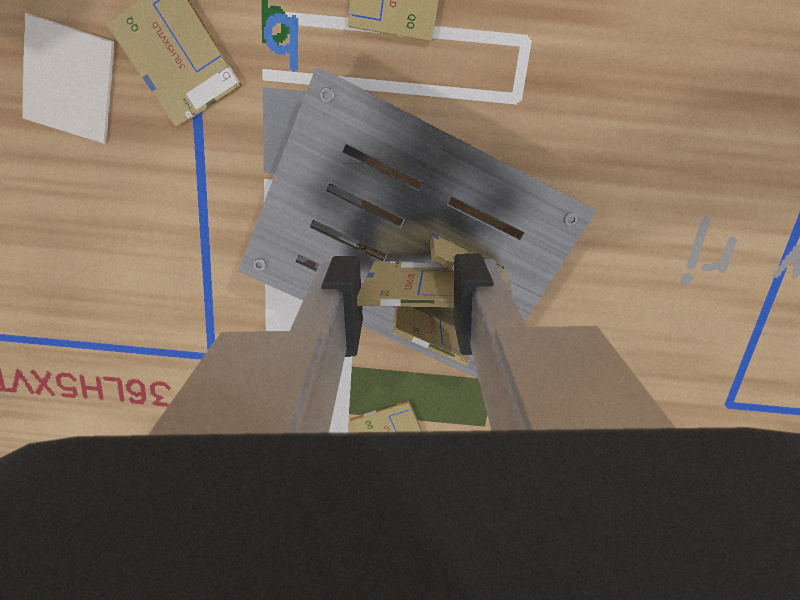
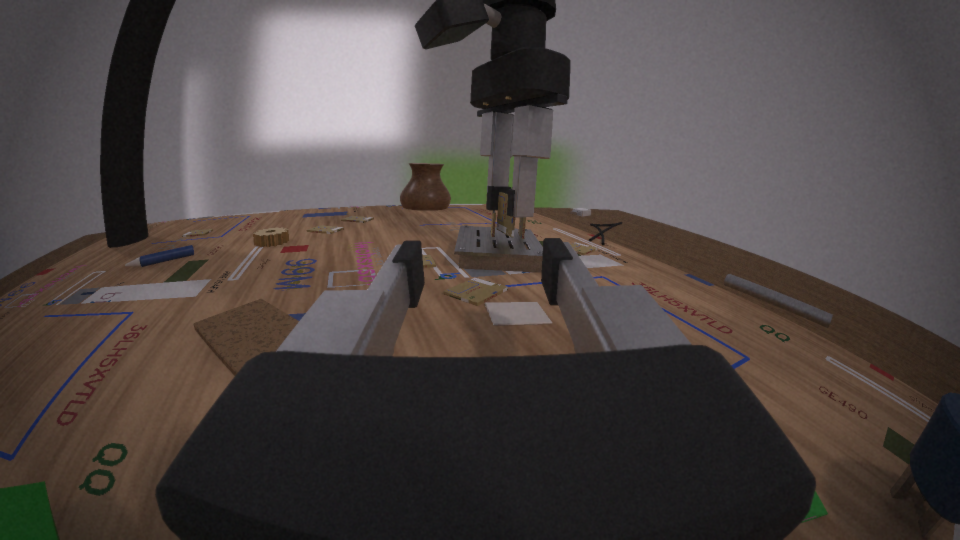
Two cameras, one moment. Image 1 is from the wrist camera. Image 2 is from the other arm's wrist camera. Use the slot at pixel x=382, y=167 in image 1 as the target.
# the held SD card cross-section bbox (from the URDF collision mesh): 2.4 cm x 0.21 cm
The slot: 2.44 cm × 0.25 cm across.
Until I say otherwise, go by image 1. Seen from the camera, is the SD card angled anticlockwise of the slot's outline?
Yes
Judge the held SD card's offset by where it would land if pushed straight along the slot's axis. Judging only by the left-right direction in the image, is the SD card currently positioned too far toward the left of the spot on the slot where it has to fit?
No
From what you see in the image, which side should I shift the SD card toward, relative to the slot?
The left
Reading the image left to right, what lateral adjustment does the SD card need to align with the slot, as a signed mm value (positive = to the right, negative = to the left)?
-9.4 mm
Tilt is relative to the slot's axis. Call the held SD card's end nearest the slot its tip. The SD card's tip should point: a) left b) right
a
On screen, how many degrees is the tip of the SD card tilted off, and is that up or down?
2°, down
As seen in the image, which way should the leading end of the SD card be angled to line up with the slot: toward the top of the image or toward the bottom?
top
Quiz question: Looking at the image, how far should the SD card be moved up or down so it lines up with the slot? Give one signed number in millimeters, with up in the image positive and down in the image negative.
+28.1 mm
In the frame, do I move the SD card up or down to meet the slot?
up
